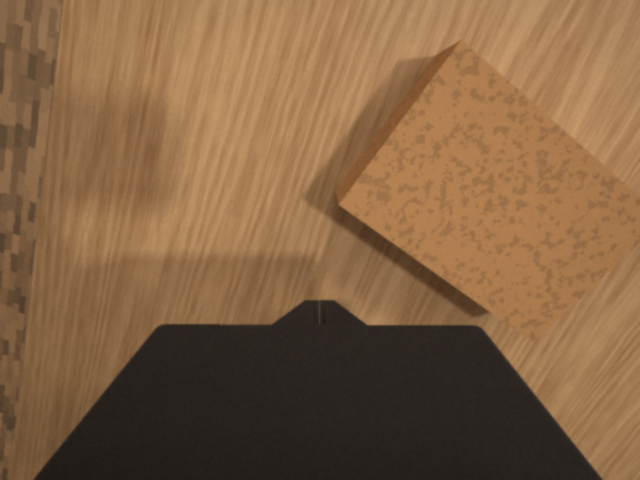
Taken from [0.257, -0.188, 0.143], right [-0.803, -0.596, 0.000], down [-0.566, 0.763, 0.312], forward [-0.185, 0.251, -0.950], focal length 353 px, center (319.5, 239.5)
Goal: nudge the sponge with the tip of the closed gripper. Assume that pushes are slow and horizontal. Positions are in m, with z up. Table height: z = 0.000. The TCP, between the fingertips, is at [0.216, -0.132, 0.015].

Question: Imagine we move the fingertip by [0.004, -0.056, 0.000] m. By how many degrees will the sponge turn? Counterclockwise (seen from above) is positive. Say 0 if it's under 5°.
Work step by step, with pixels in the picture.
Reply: The push goes from [319, 304] to [402, 188].
In the picture, it goes mostly up.
The center of mass is at [485, 203].
The push's line passes left of the center of mass.
Pushing up, left of the center of mass, turns it clockwise.
Answer: -20
